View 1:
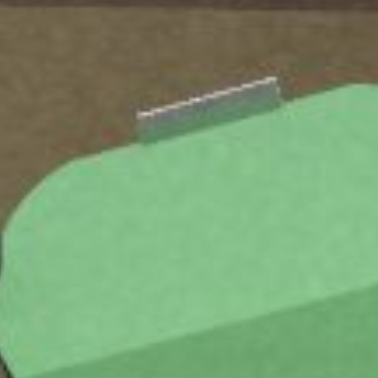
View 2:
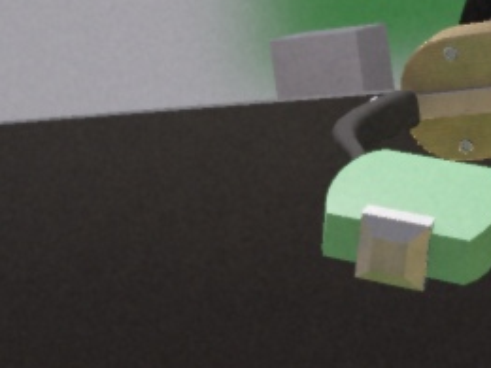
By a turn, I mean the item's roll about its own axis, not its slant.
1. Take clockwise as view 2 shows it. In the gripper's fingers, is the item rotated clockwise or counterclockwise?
Clockwise
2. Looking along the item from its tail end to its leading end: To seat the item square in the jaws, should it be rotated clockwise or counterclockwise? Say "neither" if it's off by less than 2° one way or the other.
Clockwise
